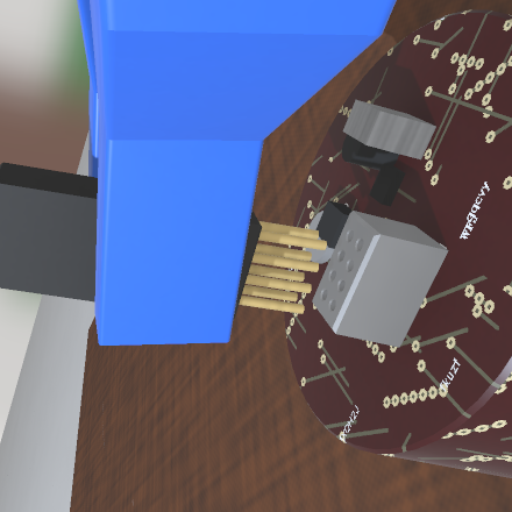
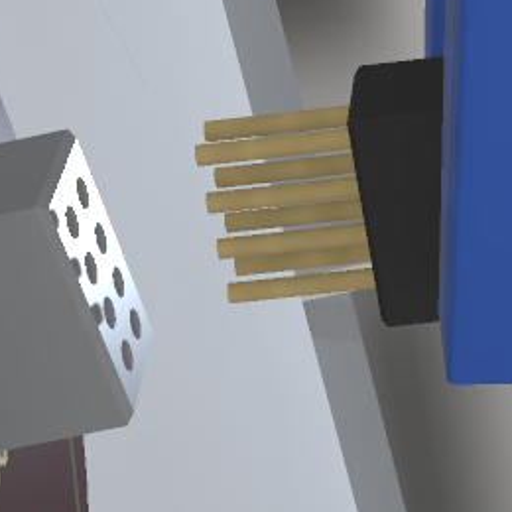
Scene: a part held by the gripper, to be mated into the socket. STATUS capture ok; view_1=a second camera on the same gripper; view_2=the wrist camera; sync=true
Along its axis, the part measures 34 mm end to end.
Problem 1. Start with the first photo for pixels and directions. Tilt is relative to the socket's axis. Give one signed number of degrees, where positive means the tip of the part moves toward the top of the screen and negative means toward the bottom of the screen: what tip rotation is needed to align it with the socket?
-4

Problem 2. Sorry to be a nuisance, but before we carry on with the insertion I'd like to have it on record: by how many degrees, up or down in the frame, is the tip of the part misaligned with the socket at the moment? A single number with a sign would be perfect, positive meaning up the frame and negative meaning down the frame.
+4°

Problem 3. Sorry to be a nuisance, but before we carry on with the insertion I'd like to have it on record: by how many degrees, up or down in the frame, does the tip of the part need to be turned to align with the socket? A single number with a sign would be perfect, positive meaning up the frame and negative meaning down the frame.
-4°

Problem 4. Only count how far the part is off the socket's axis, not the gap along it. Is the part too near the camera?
Yes

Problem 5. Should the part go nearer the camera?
No

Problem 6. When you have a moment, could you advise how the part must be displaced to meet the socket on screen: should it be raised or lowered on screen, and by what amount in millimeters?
Raised, 1.0 mm

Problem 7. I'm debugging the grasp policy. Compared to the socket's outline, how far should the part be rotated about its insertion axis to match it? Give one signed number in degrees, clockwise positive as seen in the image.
-3°

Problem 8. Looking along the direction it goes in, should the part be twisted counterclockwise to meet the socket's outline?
Yes.

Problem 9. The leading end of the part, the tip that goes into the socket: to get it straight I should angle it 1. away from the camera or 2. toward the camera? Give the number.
1
